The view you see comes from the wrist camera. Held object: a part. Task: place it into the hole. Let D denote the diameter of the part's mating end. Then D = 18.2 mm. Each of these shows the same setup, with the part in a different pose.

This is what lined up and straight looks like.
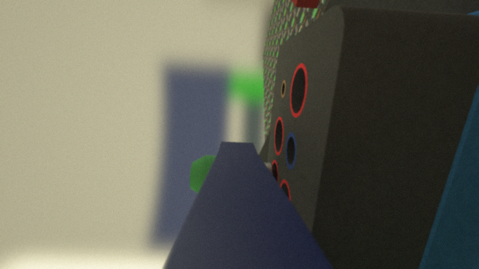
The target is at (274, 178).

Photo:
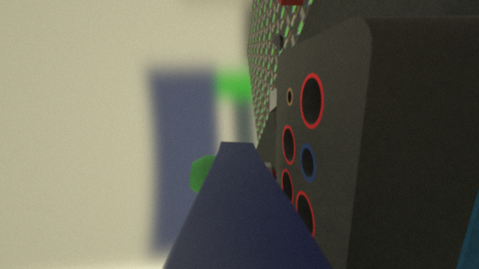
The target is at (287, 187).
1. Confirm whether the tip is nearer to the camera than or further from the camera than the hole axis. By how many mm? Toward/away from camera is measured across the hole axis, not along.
2.2 mm further
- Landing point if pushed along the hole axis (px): (284, 177)
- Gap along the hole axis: 6.5 mm

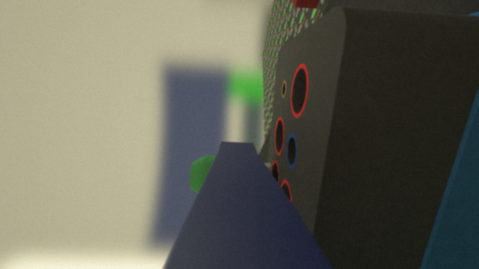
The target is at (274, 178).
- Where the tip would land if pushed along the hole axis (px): (274, 178)
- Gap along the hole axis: 0.5 mm

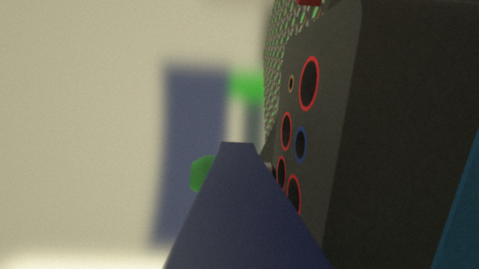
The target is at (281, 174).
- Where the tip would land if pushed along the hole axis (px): (280, 178)
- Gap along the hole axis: 3.9 mm

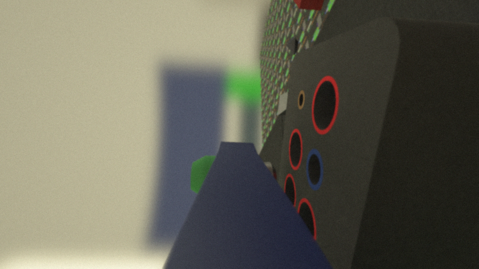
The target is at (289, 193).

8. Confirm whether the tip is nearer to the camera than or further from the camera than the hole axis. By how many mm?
7.2 mm further
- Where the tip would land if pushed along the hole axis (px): (285, 177)
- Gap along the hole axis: 7.4 mm

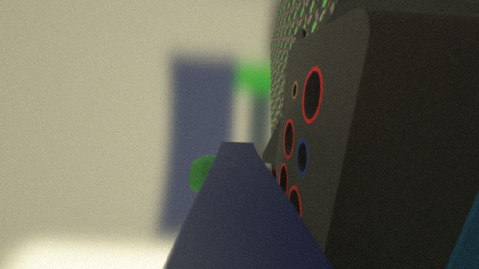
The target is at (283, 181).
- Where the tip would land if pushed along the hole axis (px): (282, 179)
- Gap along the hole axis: 4.9 mm

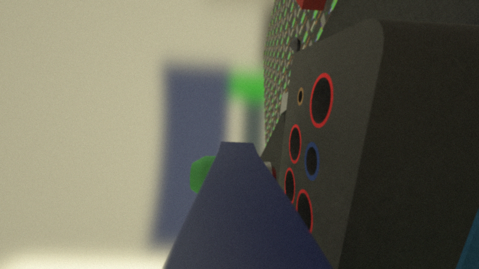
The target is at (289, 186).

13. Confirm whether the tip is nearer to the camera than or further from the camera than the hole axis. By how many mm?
0.9 mm further
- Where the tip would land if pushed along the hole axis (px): (288, 177)
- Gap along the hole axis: 8.8 mm

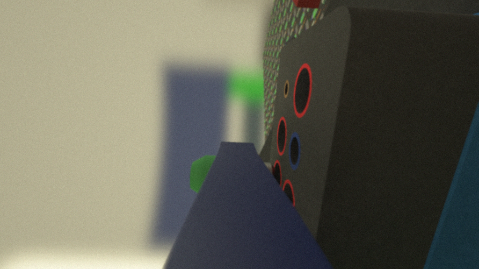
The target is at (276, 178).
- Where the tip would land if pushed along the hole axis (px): (276, 178)
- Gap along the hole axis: 1.7 mm
